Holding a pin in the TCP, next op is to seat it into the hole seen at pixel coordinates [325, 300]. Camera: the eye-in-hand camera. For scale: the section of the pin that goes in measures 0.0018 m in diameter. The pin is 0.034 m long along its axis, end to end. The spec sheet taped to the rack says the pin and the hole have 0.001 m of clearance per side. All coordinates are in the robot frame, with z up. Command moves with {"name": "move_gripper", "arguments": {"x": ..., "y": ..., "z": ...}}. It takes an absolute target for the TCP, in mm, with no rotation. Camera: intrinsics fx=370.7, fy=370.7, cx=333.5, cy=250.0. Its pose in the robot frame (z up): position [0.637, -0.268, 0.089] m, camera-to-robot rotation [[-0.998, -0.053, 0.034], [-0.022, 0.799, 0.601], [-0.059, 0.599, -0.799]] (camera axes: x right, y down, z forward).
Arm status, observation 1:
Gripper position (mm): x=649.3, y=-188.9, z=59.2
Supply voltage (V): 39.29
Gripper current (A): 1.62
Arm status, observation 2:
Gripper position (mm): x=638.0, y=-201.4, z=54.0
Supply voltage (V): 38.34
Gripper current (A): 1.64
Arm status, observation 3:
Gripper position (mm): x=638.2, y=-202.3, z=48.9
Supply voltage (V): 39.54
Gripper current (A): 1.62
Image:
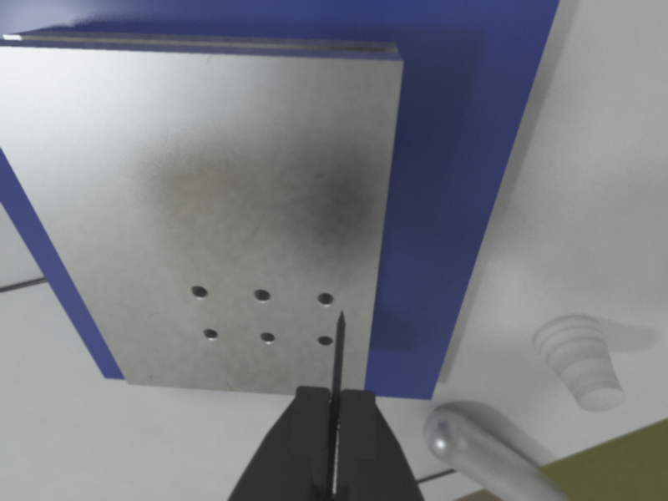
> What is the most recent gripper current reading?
1.62 A
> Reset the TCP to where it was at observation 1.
{"name": "move_gripper", "arguments": {"x": 649.3, "y": -188.9, "z": 59.2}}
